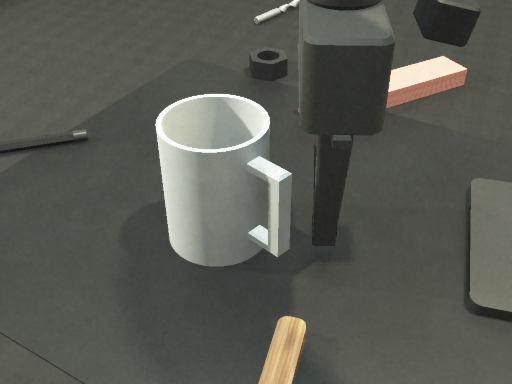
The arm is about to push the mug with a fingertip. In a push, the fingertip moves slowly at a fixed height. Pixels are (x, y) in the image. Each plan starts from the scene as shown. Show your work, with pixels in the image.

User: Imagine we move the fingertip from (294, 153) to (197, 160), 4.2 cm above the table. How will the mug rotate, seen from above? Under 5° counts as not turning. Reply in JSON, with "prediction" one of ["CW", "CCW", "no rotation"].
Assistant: Center of mass: (222, 190)
Looking along the push, its line passes 4.2 cm right of the center of mass.
Pushing on the right turns it counterclockwise.
Answer: {"prediction": "CCW"}

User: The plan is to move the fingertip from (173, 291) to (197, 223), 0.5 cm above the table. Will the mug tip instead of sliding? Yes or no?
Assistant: Center of mass: (222, 190)
The push is 0.5 cm up, and the edge of the base is 3.8 cm past the center of mass.
Tipping takes table friction over about 7.6, and most tables have less.
Answer: No

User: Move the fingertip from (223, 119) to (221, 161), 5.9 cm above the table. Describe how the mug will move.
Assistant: Center of mass: (222, 190)
Looking along the push, its line passes 0.1 cm right of the center of mass.
That leaves almost no lever to turn it.
Answer: It slides along with almost no turn.
